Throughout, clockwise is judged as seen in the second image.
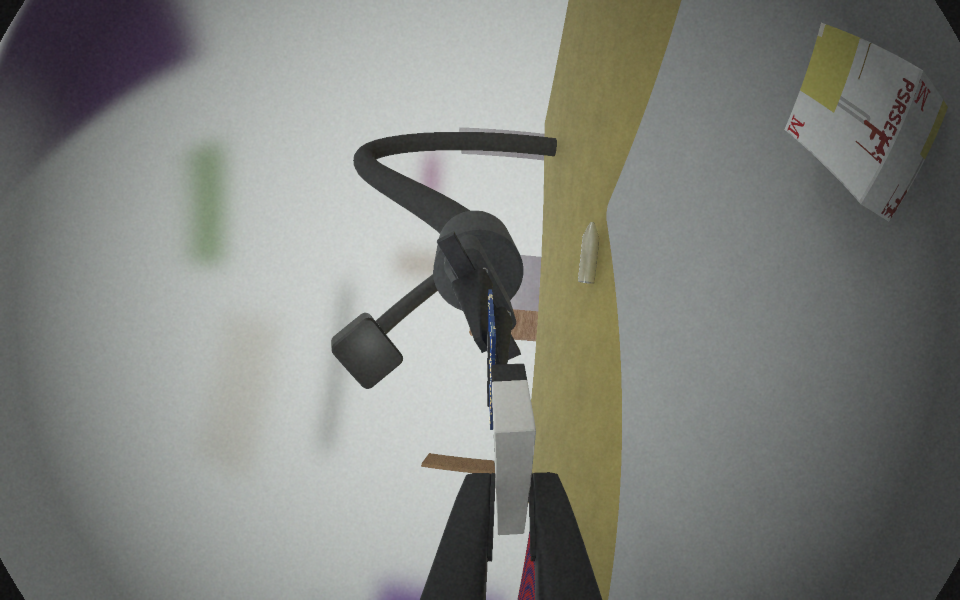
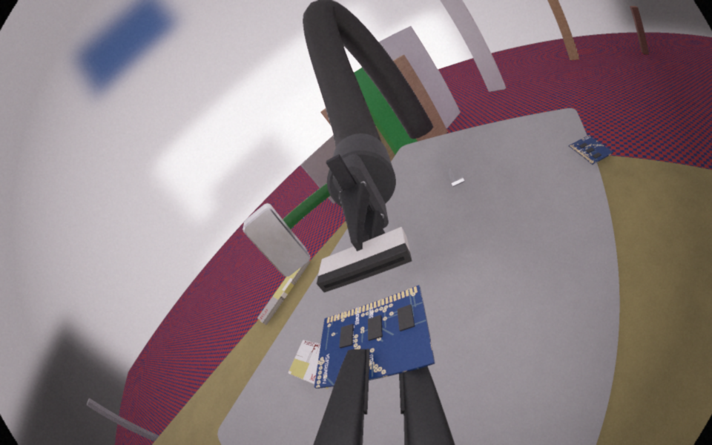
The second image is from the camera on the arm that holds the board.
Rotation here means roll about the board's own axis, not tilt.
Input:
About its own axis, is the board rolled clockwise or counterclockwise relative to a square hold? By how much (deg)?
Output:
Counterclockwise, 26.3°
